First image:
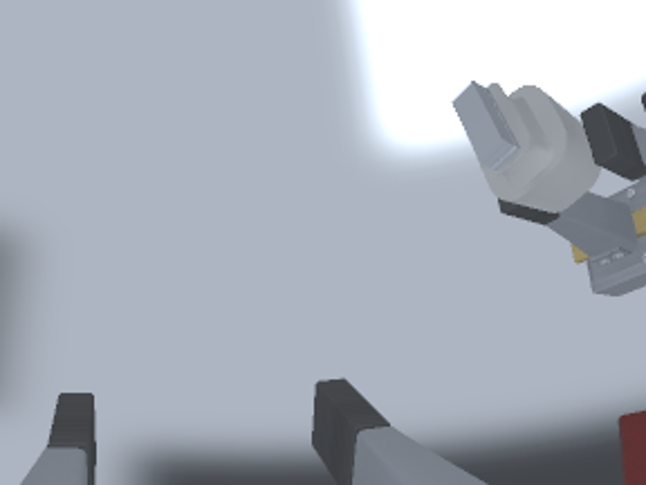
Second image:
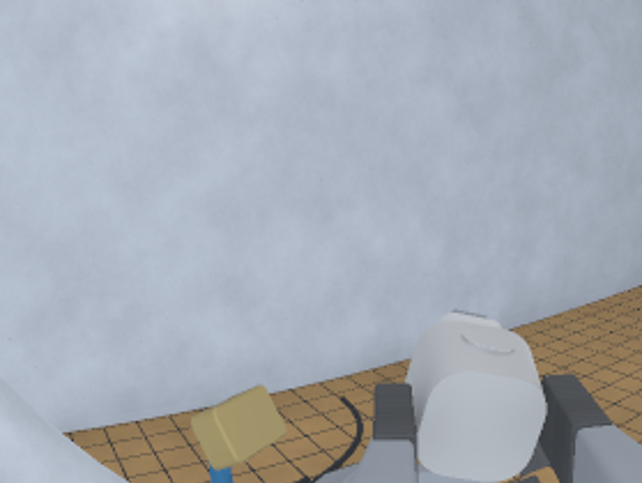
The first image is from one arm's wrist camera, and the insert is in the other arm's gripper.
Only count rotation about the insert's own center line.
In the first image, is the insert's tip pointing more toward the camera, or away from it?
Toward
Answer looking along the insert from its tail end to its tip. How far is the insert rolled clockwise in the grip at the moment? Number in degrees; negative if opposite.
14
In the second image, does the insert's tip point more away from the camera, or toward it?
Away
